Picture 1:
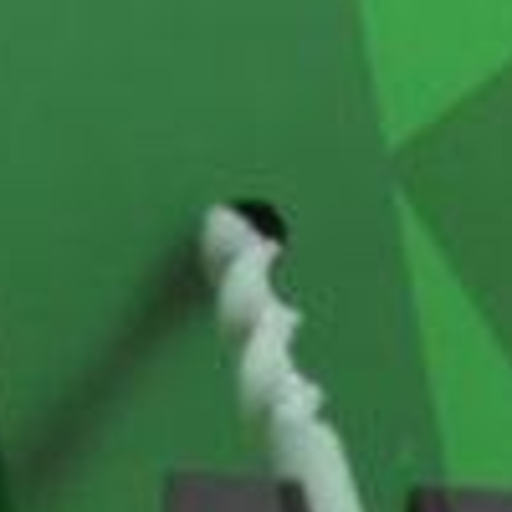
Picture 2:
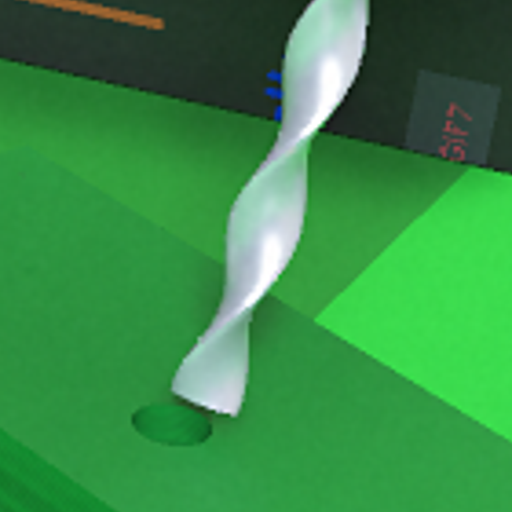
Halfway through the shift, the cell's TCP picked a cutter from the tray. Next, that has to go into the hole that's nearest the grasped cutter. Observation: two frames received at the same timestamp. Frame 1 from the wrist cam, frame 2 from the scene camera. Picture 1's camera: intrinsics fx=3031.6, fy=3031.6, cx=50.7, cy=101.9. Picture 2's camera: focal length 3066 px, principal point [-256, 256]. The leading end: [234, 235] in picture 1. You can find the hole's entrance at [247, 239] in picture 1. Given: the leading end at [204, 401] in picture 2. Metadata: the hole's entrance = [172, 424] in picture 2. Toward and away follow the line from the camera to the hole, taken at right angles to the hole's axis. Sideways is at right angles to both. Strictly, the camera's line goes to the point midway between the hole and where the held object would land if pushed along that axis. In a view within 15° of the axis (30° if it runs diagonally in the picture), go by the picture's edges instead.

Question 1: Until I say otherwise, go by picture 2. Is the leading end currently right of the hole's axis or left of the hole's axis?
right

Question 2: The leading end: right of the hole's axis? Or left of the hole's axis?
right

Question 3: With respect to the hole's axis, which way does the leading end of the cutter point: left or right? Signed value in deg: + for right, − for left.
-9

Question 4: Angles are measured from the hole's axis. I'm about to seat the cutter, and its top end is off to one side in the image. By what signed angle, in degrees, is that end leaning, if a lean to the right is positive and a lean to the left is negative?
9°

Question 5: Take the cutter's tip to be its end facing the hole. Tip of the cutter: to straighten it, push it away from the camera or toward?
Away

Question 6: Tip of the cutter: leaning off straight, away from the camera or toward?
Toward
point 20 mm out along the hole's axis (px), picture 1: [368, 312]
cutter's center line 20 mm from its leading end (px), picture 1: [265, 347]
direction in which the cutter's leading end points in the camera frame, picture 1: [-0.03, -0.29, 0.96]
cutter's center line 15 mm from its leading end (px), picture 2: [274, 197]
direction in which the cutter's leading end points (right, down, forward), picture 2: [-0.27, 0.92, 0.27]
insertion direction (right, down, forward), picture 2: [-0.07, 0.88, 0.47]
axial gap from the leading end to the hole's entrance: 2.1 mm
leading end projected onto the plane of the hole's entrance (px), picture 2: [199, 427]
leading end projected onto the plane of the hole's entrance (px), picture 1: [223, 228]
